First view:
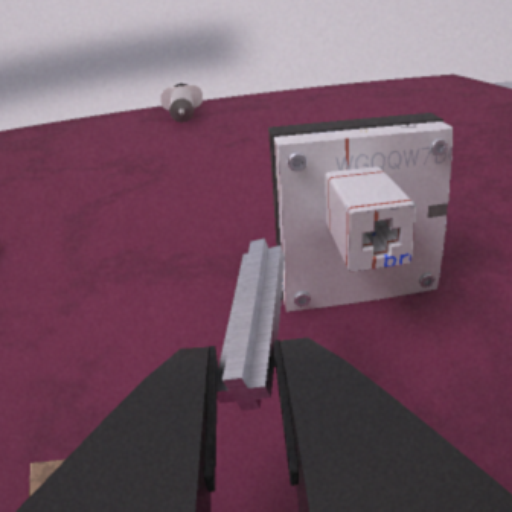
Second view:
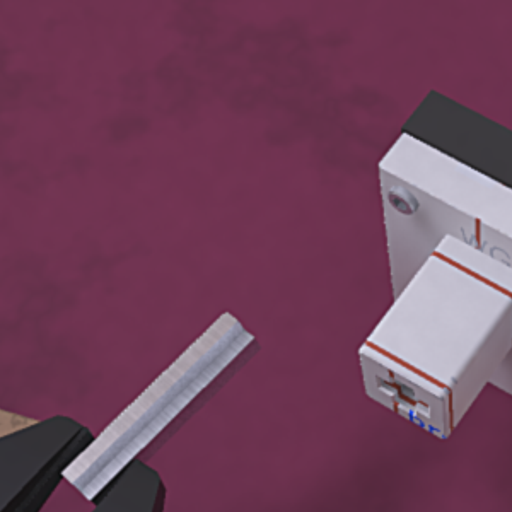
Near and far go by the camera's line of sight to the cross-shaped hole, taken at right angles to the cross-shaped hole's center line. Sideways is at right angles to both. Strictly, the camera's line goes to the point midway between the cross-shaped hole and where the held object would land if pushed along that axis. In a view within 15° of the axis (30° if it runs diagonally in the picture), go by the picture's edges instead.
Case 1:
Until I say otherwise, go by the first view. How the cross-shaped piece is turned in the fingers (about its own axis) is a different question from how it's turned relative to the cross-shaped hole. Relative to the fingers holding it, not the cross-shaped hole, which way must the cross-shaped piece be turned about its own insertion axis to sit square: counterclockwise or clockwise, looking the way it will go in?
Clockwise

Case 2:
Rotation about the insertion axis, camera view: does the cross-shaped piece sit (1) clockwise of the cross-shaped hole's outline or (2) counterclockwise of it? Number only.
2

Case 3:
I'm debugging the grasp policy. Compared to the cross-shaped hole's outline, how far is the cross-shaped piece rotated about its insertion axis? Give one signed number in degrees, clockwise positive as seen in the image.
-16°

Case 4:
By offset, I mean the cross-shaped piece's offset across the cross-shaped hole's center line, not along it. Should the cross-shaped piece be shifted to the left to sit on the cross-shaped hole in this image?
No

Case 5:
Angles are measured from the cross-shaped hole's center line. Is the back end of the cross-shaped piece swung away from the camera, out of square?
Yes

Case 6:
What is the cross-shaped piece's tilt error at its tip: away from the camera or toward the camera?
The tip is off by 2° toward the camera.

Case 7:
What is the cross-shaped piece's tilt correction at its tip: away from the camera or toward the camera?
The tip needs 2° away from the camera.

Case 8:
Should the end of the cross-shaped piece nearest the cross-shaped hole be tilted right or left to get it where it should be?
left

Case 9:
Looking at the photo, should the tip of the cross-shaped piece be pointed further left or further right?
It should be pointed further left.

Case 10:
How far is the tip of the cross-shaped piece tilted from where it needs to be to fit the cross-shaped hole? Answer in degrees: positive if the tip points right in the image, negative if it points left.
+11°
